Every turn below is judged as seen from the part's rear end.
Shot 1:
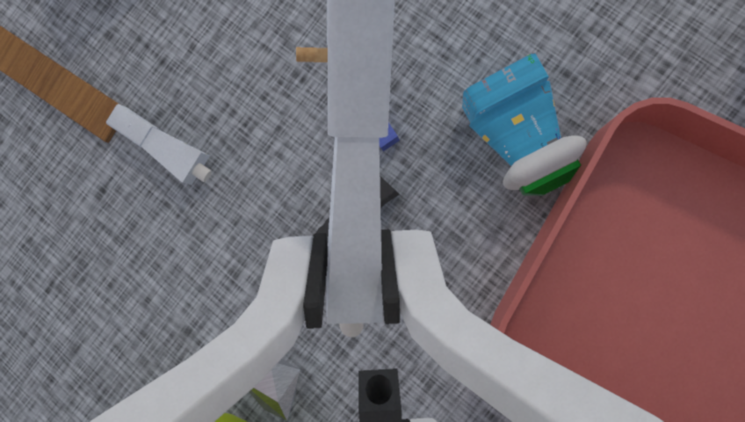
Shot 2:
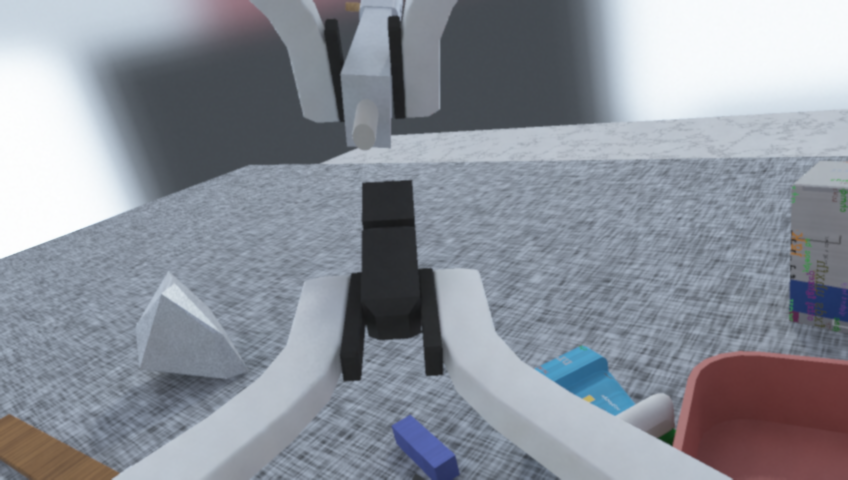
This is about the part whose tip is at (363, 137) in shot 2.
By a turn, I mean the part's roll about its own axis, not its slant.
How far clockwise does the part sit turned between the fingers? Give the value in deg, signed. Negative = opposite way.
-3

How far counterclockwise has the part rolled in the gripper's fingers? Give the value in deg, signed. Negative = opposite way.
3
